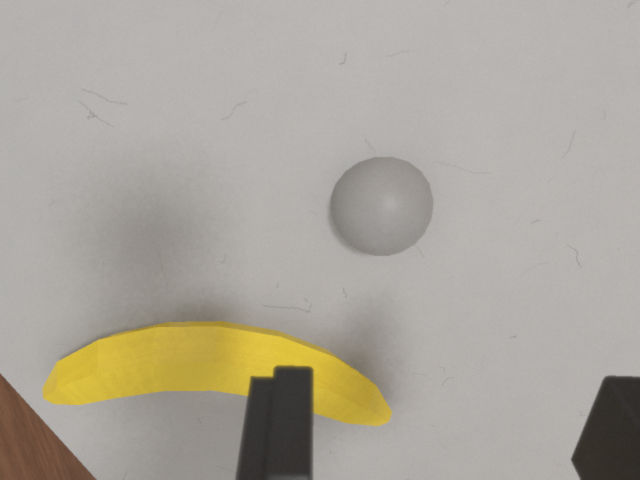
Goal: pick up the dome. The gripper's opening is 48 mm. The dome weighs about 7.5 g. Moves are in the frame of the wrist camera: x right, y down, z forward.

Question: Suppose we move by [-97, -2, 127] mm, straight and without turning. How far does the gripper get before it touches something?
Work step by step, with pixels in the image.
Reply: Path of the gripper's tip: [449, 415] to [137, 309]
Height above the table: 106 mm to -6 mm
After 127 mm, a finger hits the banana at [237, 346].
Answer: About 127 mm

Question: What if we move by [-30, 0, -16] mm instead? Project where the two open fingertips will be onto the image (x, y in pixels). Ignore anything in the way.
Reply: [100, 447] and [433, 456]

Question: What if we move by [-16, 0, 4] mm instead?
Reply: [222, 404] and [486, 411]
